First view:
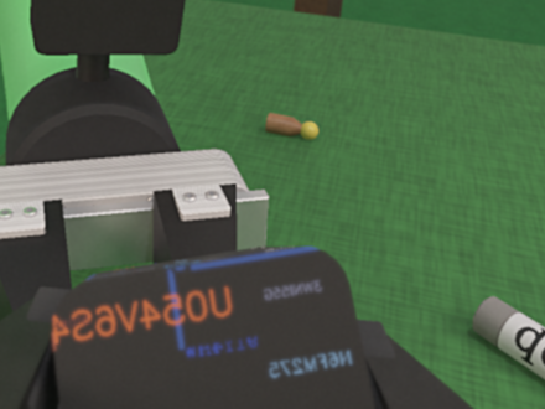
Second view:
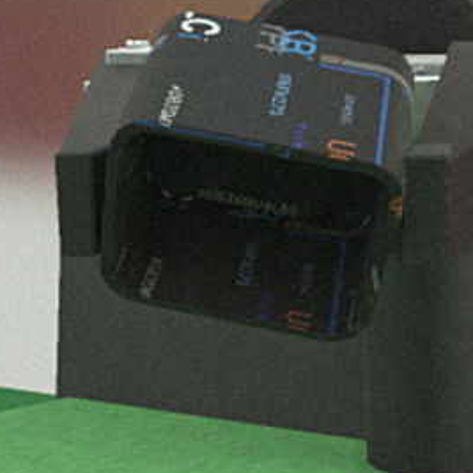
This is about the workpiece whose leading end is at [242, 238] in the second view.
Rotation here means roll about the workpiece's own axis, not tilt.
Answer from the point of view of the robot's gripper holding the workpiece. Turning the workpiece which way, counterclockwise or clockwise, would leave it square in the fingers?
clockwise
